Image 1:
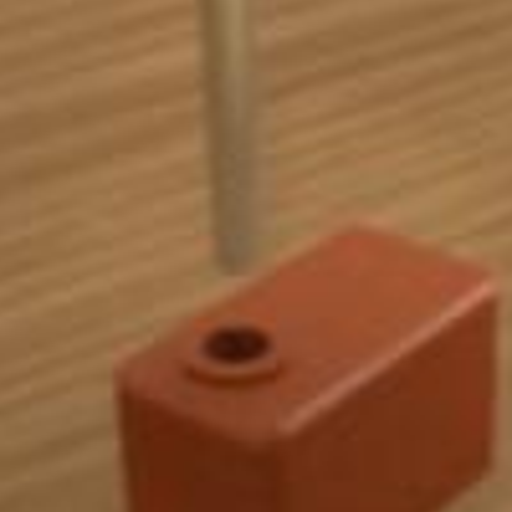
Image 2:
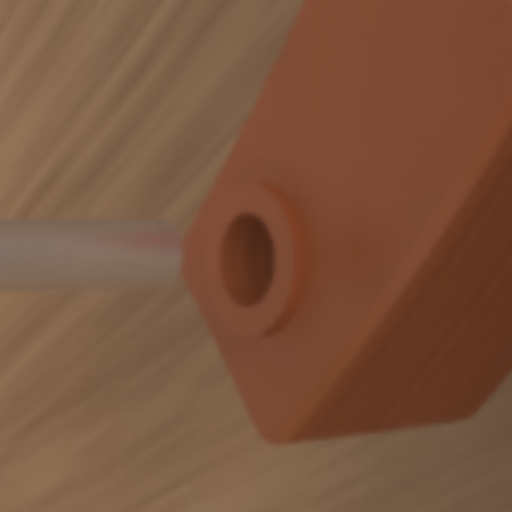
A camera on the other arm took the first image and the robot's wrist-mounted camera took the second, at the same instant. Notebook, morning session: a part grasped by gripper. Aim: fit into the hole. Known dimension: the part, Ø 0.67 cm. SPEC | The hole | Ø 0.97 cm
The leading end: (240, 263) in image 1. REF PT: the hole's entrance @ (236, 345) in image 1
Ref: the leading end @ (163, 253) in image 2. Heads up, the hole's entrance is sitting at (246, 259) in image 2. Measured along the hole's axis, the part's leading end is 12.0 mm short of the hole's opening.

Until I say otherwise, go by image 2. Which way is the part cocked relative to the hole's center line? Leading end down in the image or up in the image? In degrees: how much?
Down, 0.1 deg
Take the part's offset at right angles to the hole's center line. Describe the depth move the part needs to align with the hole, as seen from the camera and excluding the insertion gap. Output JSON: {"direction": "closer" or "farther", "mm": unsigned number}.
{"direction": "farther", "mm": 1}
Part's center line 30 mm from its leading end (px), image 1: (228, 51)
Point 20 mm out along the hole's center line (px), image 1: (228, 212)
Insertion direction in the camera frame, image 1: [0.01, 0.85, 0.52]
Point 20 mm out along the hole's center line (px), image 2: (90, 262)
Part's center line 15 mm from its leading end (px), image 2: (34, 254)
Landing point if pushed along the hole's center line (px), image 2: (253, 252)
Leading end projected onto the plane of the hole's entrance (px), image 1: (244, 341)
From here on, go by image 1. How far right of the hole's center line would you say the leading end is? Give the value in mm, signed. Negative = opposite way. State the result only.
1
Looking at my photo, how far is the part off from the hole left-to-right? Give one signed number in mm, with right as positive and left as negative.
+1 mm
